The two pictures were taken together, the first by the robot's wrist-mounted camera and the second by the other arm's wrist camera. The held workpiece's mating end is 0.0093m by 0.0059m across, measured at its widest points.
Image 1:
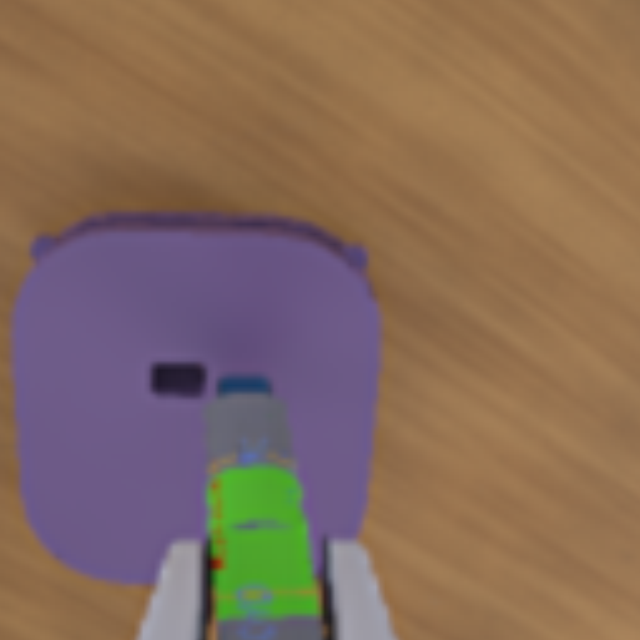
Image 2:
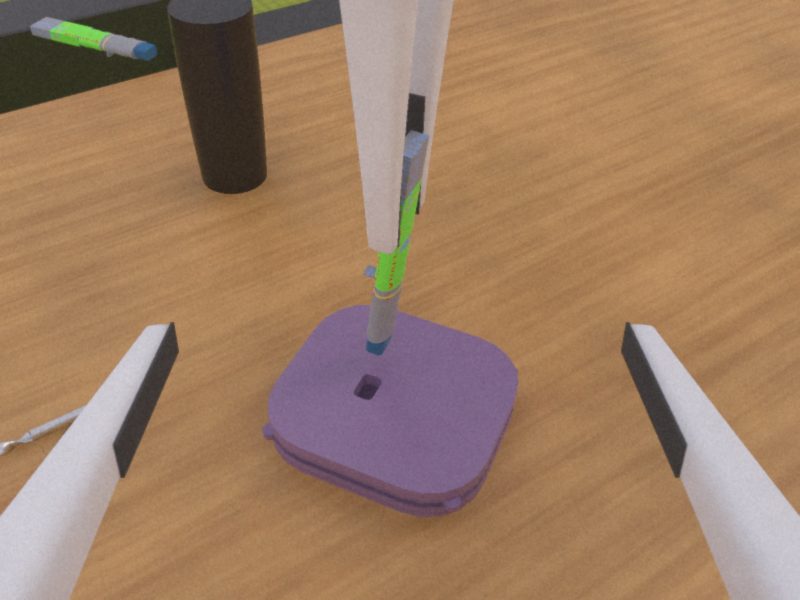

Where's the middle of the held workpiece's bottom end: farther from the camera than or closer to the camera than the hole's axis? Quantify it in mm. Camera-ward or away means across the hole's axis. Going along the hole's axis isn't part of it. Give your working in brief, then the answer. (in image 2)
Image 2: leading end at (378,345), hole at (367,386)
Image 1: leading end at (243,390), hole at (178,380)
Let g be the gap along the axis, d the offset away from image 2's camera, and s the offset to the right in image 2
s ≈ 3.3 mm
In image 2 it looks 13.3 mm out along the axis: 0.64 g + 0.77 d - 0.01 s = 13.3
In image 1 it looks -0.1 mm out along the axis: 0.42 g - 0.5 d + 0.76 s = -0.1
Solving: g = 7.2 mm, d = 11.3 mm
Answer: 11.3 mm farther
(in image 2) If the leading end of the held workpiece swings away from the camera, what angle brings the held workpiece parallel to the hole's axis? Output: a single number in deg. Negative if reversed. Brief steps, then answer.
If it were straight, the held workpiece would be seen about 43° from end-on
It's seen about 45° from end-on
Its back end leans 45 - 43 = 2° farther from the camera, so its leading end points closer to the camera
Answer: +2
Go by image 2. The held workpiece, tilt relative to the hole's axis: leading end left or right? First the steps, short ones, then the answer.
Leading end at (378,345)
50 mm back along its center line: (398,221)
If it were straight, that would be at (378,223)
The difference has a component of 20.0 px right
At about 3.56 px/mm, that's 20.0 / 3.56 = 5.6 mm
Its back end leans asin(5.6 / 50) = 6° that way, so its leading end points left
Answer: left
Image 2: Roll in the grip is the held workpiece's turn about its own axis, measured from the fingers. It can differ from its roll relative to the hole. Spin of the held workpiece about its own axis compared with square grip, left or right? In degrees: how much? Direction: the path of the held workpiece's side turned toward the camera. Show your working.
Across its leading end, its midline runs from (370,342) to (385,348)
Square in the fingers, that would run from (370,342) to (385,348)
So it's rolled about 0°
Answer: 0°
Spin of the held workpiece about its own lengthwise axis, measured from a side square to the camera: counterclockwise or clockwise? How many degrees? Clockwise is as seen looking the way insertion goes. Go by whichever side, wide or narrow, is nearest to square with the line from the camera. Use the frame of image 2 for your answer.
16° clockwise
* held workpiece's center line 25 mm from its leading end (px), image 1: (251,471)
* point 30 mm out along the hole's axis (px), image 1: (165,459)
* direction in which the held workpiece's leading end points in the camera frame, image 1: [-0.07, -0.58, 0.81]
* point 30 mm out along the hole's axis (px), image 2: (367,320)
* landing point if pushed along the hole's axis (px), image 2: (377,360)
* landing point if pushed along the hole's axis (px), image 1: (243,372)
